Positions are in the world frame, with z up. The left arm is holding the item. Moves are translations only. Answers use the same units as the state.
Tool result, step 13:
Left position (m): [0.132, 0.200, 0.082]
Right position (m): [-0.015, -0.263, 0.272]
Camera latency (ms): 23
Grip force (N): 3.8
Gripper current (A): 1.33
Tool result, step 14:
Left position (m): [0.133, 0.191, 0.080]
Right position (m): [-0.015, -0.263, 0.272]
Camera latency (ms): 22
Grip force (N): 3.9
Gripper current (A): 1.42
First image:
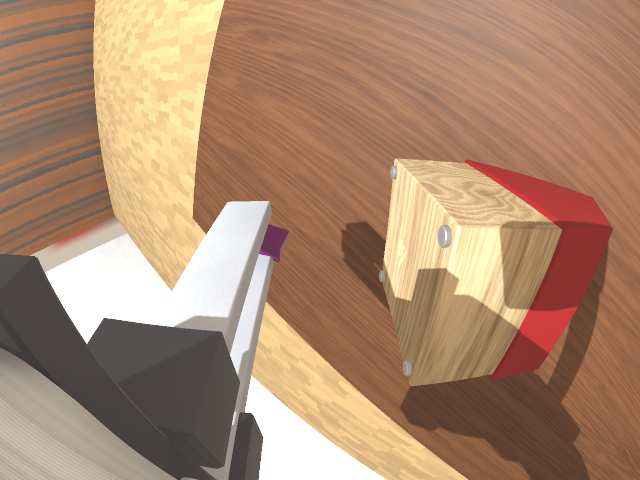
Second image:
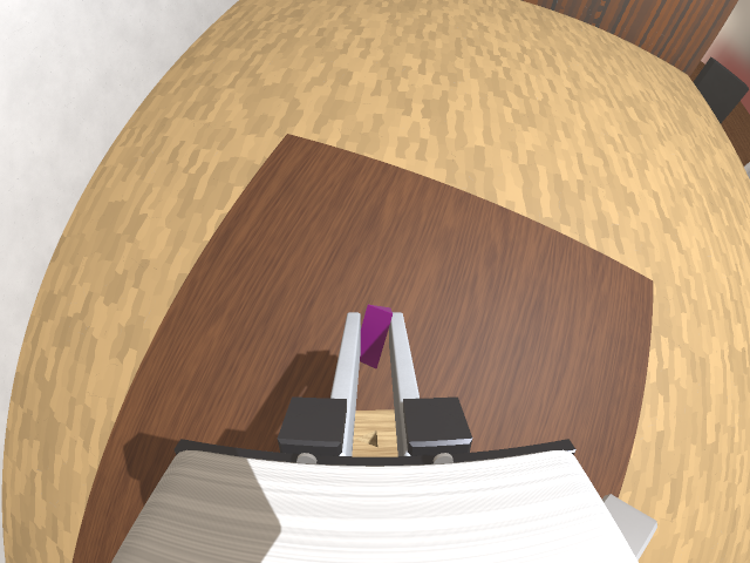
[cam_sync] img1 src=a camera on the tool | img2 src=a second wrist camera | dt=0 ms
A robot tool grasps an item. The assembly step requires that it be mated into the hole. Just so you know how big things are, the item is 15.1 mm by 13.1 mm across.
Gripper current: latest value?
1.42 A
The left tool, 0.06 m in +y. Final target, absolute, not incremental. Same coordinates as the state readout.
[0.133, 0.251, 0.080]
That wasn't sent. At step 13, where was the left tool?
[0.132, 0.200, 0.082]
